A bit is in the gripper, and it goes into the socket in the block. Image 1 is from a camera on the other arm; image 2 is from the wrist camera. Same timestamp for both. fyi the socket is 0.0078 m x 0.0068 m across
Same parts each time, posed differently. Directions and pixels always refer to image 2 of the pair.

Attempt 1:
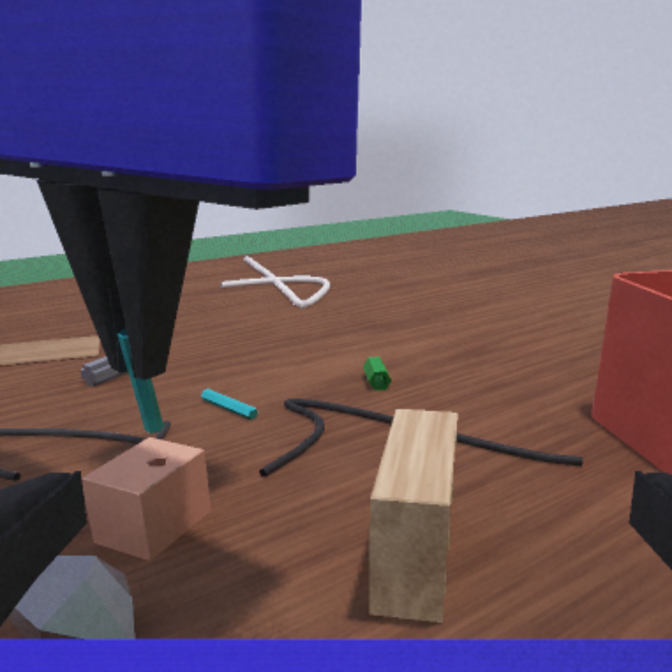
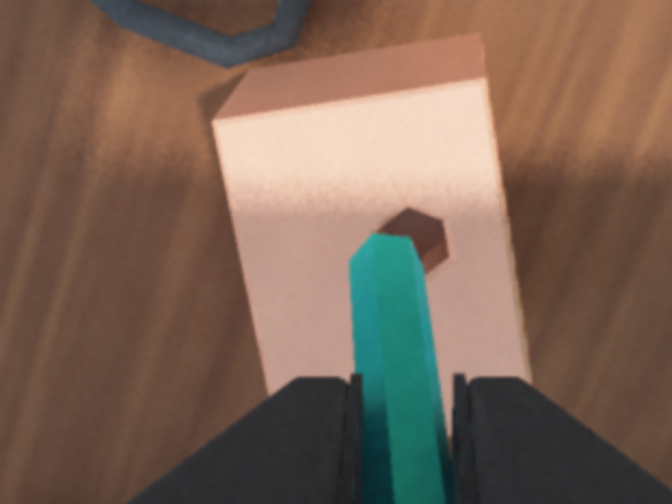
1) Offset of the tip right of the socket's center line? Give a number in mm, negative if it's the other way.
-2.4
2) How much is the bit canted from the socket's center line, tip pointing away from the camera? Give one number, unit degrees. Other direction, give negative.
-11
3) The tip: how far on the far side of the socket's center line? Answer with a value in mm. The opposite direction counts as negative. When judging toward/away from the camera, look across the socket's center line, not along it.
-1.9
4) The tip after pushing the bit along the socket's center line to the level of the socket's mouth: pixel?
(391, 224)

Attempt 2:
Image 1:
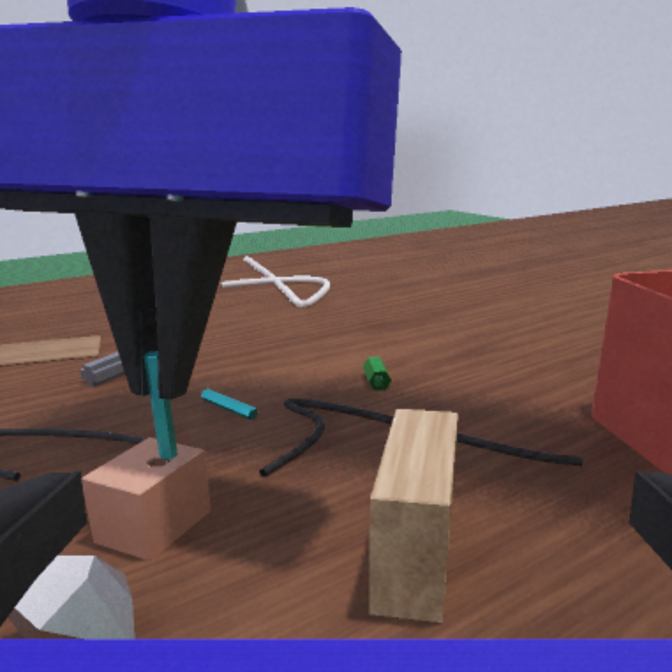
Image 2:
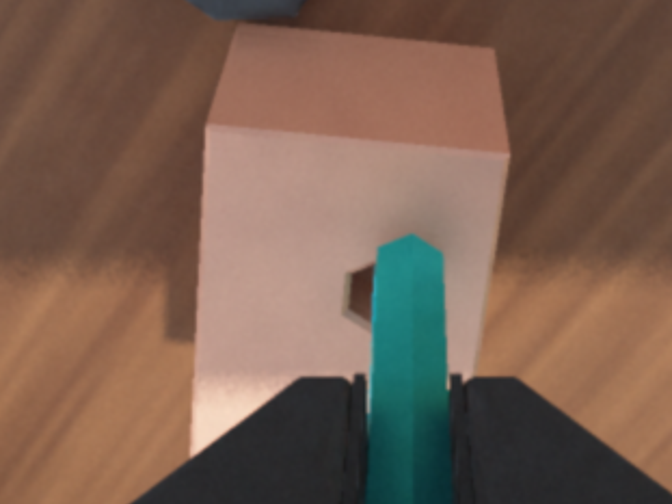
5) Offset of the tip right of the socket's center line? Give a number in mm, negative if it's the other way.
2.1
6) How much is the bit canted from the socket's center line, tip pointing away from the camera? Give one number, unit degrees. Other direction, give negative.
-1
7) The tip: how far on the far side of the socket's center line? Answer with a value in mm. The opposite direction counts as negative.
-3.9
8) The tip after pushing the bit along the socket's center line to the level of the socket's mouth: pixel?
(408, 261)

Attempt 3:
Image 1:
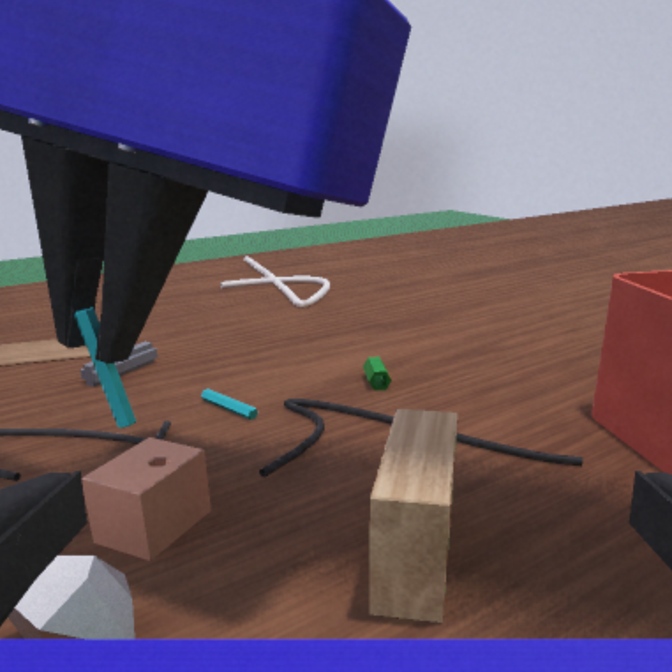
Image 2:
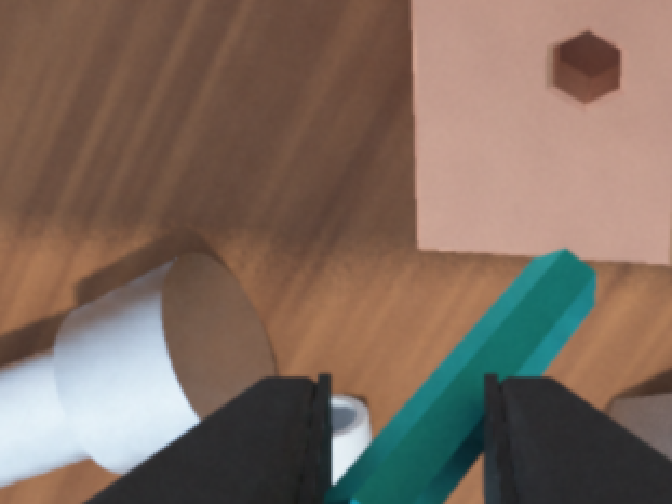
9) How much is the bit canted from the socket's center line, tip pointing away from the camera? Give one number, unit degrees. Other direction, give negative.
-3
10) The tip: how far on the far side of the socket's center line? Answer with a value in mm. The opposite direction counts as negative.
12.3
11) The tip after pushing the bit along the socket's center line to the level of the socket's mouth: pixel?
(584, 186)

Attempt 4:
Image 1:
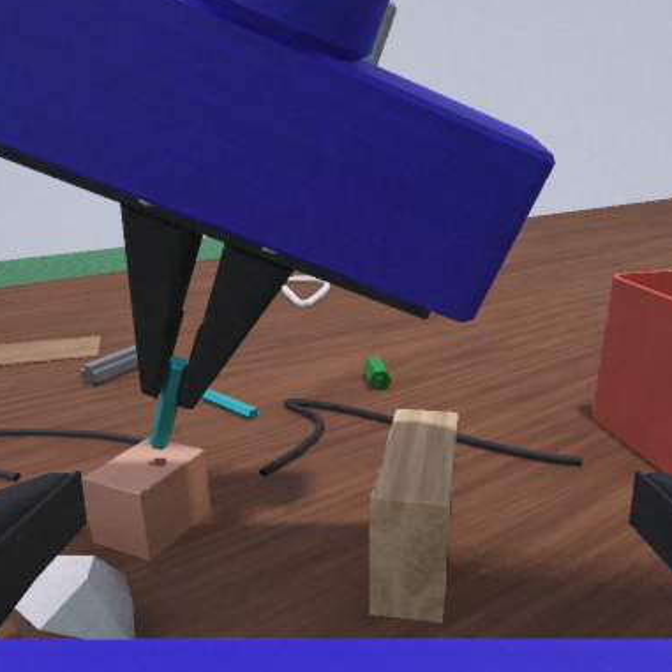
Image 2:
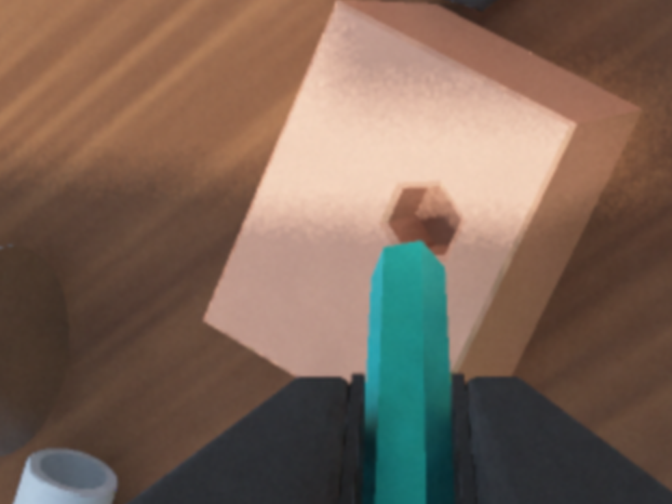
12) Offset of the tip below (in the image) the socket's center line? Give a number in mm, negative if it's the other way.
3.9
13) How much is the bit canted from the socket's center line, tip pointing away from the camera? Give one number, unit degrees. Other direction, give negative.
13
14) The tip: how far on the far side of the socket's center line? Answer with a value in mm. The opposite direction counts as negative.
-0.7
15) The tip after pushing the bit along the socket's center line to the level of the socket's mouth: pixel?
(442, 256)

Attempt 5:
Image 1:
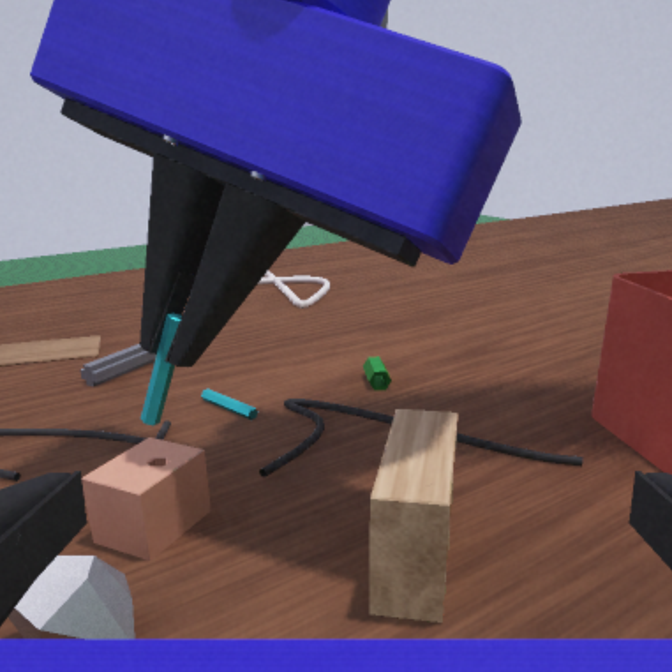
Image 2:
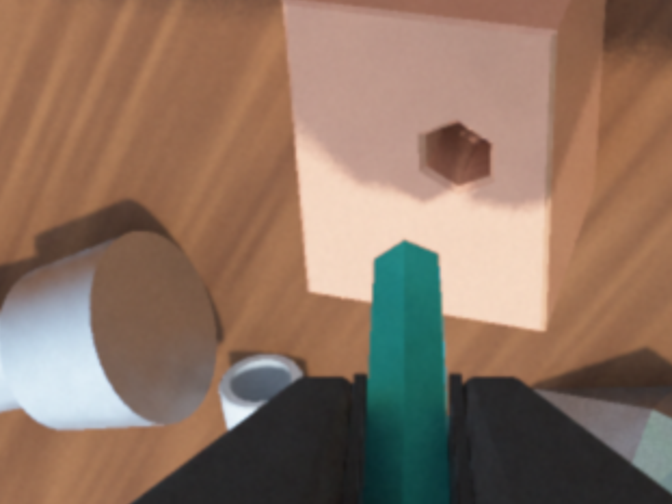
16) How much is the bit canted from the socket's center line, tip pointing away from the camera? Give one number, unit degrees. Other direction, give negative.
17
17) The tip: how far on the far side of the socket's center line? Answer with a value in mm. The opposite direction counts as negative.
1.2
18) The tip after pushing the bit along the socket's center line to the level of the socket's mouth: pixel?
(455, 168)
